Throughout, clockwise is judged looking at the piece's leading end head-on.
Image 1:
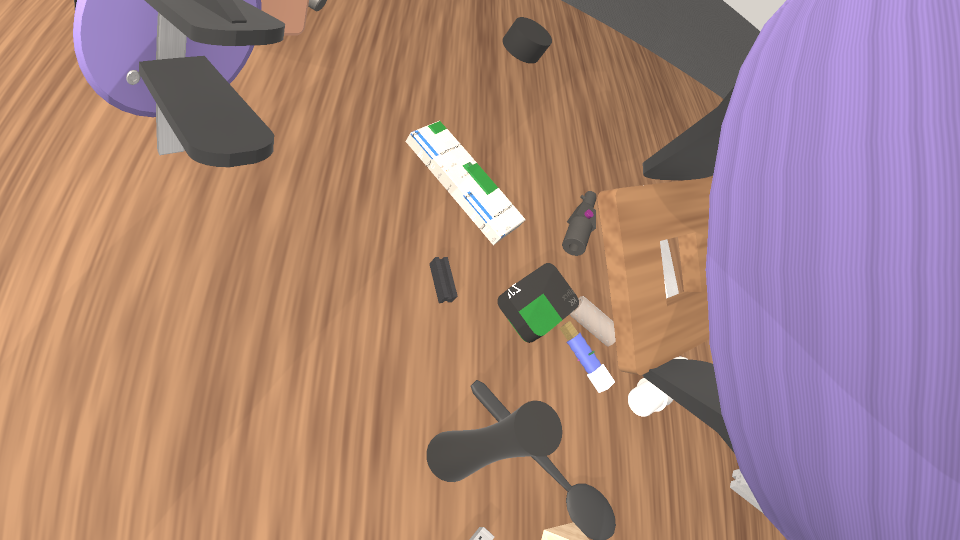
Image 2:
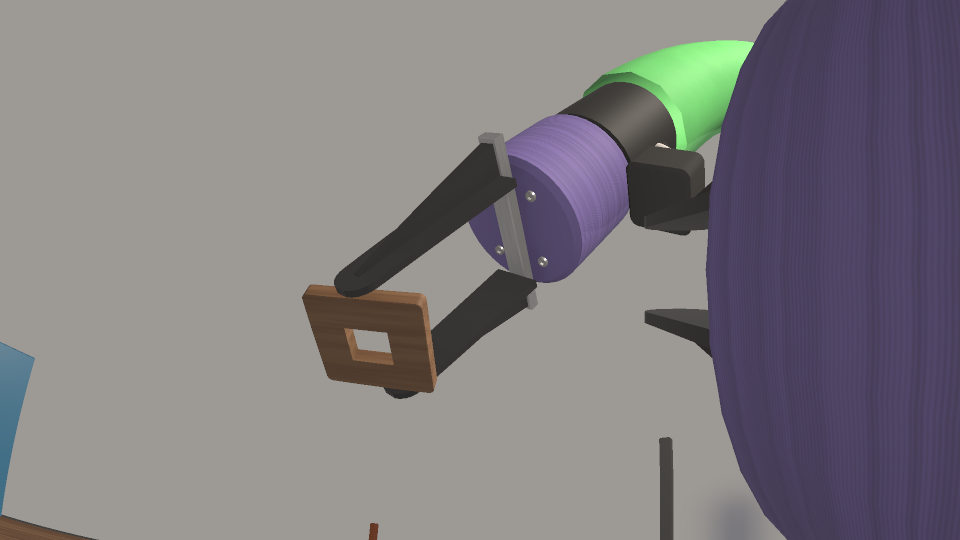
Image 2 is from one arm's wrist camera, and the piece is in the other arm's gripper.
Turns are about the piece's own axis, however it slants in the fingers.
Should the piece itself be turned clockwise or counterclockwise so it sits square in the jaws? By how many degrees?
10.7° counterclockwise
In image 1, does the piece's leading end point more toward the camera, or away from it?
away
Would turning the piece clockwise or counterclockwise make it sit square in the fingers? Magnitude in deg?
10.7° counterclockwise
